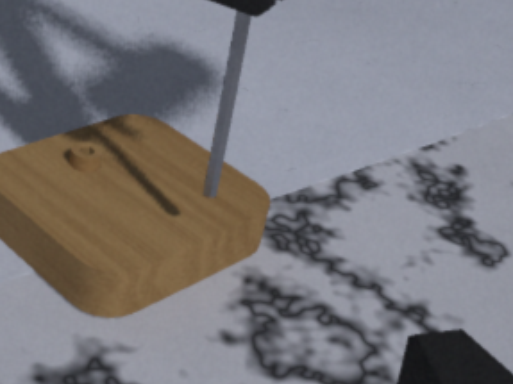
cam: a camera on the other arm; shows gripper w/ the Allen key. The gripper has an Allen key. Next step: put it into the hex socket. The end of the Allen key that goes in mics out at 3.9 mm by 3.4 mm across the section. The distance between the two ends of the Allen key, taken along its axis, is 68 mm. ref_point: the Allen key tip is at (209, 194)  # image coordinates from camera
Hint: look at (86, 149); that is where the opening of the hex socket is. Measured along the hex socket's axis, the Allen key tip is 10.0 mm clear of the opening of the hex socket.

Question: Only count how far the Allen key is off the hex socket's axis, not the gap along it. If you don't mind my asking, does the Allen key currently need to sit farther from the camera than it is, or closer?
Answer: farther
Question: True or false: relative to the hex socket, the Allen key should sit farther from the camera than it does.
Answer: True
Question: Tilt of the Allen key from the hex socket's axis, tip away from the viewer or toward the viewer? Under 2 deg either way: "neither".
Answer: neither
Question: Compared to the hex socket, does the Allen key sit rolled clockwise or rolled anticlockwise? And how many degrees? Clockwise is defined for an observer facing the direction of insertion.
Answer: Can't tell exactly from this view: somewhere between 26 deg clockwise and 28 deg anticlockwise. A closer look or another angle would help.
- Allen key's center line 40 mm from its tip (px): (236, 54)
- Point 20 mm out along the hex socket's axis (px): (95, 88)
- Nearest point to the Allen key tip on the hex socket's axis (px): (90, 119)
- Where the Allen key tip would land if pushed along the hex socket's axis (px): (202, 226)
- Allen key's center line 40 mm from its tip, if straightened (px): (238, 53)
